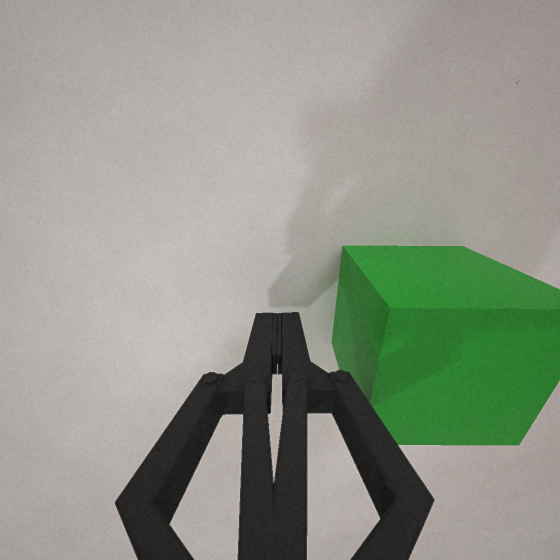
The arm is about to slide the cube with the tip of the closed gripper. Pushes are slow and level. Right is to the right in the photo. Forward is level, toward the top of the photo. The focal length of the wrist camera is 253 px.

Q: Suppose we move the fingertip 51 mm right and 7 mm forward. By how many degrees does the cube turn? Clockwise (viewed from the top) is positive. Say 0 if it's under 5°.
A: 0

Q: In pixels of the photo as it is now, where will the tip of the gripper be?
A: (379, 310)

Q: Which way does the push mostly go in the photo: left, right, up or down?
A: right

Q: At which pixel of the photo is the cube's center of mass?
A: (418, 332)

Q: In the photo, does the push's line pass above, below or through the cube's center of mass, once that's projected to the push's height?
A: Through it

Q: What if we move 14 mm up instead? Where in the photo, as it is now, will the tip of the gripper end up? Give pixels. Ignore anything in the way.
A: (277, 338)
